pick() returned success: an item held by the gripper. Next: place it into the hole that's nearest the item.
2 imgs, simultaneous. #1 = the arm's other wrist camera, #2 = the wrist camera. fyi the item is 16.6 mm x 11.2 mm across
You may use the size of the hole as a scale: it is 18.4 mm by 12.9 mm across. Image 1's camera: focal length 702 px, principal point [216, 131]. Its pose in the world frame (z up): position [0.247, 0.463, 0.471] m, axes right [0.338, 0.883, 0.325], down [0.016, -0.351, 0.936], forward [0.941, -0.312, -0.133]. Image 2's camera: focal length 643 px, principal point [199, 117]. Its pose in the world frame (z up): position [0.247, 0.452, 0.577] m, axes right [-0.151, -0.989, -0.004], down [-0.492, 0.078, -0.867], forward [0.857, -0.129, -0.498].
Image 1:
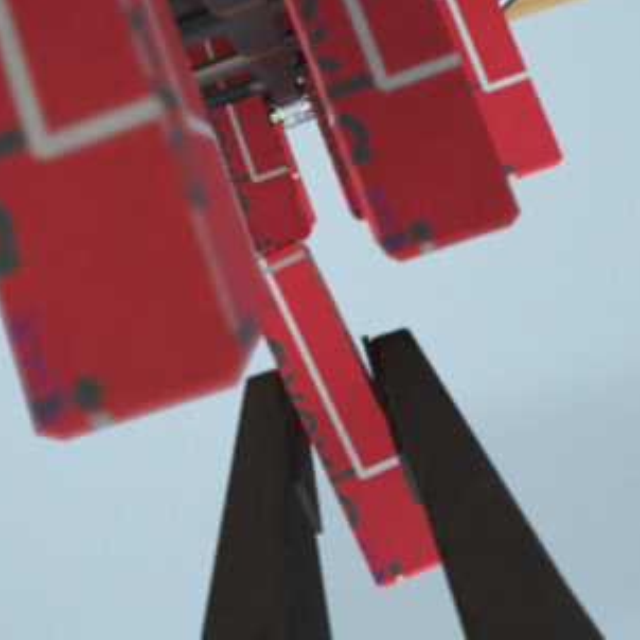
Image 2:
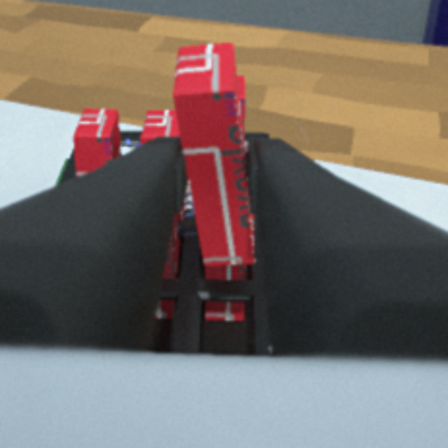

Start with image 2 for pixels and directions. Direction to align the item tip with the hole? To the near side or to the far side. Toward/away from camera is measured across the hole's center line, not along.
far side
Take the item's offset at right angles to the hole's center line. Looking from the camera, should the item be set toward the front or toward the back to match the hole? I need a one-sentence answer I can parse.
It should be set toward the back.
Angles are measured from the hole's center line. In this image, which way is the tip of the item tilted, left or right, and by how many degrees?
Right, 7 degrees
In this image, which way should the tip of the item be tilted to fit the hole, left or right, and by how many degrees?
Left, 7 degrees
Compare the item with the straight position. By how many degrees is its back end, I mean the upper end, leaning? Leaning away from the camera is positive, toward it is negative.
-7°
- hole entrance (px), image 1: [219, 92]
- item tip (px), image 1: [270, 253]
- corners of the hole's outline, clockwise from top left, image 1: [173, 98], [248, 70], [259, 87], [195, 111]
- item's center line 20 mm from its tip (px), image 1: [325, 368]
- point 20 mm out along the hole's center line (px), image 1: [258, 202]
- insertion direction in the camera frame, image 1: [-0.33, -0.94, 0.13]
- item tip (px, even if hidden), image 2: [230, 239]
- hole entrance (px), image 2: [225, 322]
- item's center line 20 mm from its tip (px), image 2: [220, 176]
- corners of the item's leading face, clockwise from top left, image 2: [210, 217], [249, 215], [250, 262], [209, 265]
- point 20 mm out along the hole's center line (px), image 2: [226, 264]
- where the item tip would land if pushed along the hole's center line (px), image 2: [227, 325]
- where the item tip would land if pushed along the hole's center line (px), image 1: [215, 93]
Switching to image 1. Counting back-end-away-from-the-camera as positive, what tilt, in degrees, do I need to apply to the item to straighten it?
8 degrees
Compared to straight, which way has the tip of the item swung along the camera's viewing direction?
Away from the camera
